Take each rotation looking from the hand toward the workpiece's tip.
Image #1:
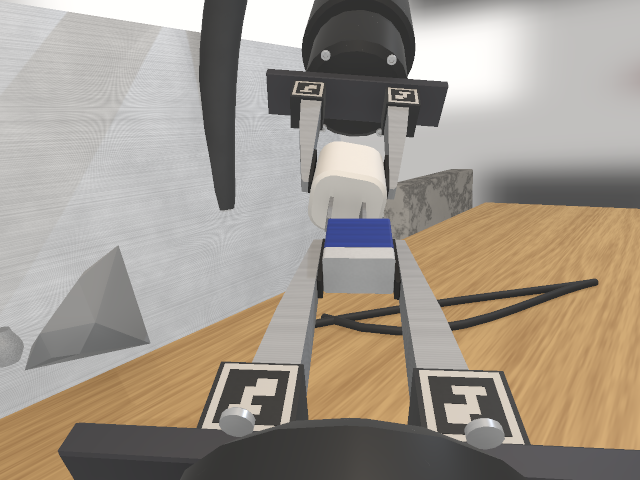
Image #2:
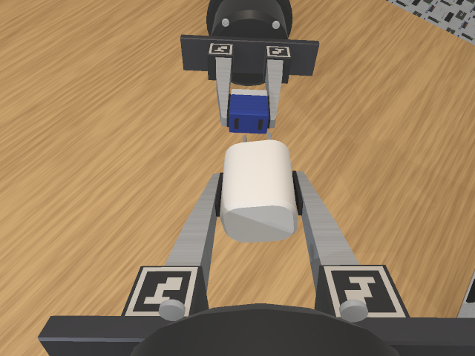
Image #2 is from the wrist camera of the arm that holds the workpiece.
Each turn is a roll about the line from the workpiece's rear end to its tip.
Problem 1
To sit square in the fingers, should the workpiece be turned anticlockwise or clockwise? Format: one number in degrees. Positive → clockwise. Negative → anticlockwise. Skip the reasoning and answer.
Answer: 6
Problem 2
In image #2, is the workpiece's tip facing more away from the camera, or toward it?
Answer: Away
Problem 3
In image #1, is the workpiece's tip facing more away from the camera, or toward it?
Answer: Toward
